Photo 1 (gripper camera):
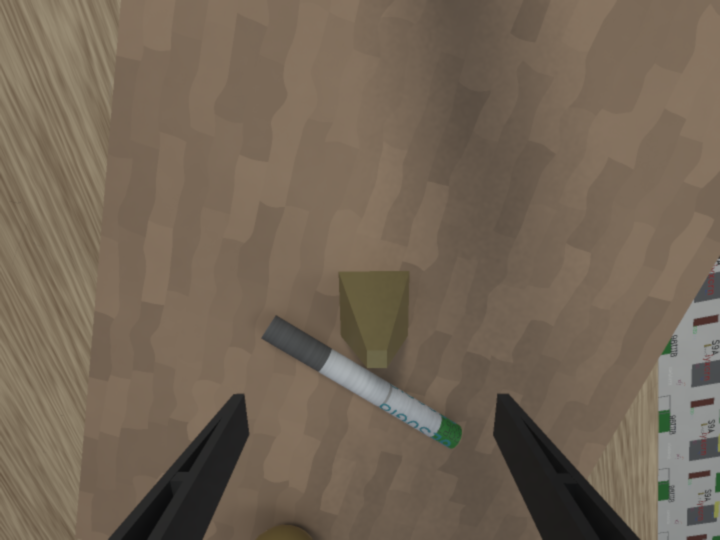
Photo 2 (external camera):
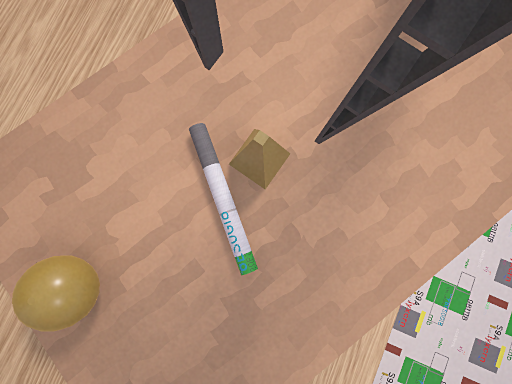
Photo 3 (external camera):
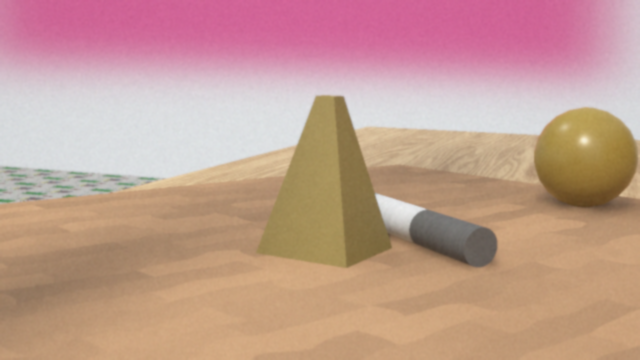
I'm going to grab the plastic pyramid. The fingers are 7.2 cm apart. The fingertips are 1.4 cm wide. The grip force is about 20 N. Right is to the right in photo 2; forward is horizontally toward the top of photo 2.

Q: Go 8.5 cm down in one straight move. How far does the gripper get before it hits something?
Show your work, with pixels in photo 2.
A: Path of the gripper's tip: (268, 95) to (263, 140)
Height above the table: 11.2 cm to 2.8 cm
Nothing is in the way.
Answer: All the way
